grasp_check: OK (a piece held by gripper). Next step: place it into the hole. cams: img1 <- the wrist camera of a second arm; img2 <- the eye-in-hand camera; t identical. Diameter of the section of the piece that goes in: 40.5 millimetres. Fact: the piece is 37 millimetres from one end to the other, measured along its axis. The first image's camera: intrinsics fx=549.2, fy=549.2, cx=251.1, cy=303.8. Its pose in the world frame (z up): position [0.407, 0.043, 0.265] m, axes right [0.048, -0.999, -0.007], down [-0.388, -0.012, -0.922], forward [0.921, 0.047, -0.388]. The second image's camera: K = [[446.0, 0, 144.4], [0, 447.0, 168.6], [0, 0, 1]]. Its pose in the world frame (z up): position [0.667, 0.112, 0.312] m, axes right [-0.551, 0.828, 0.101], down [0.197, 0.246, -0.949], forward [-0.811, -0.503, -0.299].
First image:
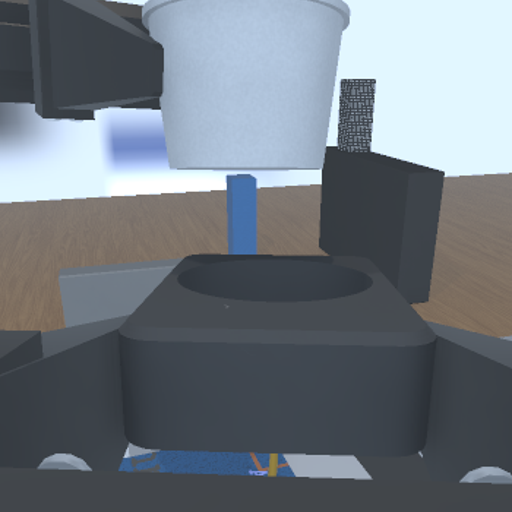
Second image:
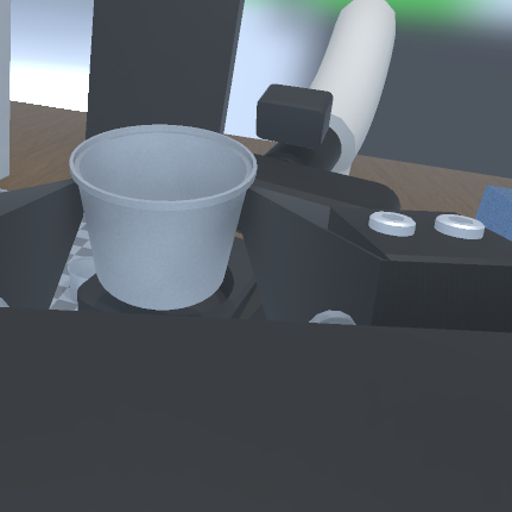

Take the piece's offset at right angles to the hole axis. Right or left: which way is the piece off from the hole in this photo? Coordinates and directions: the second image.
It's off to the left.

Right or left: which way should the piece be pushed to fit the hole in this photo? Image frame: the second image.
It should be pushed to the right.

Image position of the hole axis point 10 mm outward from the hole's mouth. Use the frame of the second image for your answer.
(177, 253)

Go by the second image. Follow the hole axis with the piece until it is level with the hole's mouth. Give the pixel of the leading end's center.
(157, 322)

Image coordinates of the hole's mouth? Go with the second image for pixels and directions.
(175, 274)

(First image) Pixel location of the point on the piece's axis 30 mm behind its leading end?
(246, 47)

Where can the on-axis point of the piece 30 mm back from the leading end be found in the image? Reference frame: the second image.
(162, 179)

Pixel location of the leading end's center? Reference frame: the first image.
(246, 169)

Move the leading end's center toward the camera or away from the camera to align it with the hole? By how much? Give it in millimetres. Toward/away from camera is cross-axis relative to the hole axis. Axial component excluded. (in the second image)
Away, 26.6 mm

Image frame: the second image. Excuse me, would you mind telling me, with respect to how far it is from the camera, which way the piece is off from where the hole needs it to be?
Too near the camera

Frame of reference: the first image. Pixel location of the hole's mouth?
(274, 277)

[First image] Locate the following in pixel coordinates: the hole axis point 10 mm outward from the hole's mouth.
(275, 234)

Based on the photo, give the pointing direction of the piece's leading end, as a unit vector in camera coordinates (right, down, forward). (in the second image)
[0.00, 0.90, 0.44]

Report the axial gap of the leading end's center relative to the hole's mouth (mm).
23.7 mm

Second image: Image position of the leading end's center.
(160, 263)

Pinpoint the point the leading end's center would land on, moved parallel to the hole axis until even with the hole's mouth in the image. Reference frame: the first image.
(246, 256)

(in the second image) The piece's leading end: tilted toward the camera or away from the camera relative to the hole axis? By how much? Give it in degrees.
Away, 2°

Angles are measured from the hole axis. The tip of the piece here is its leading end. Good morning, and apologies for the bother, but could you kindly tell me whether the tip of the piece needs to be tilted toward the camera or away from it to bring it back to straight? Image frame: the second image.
Toward
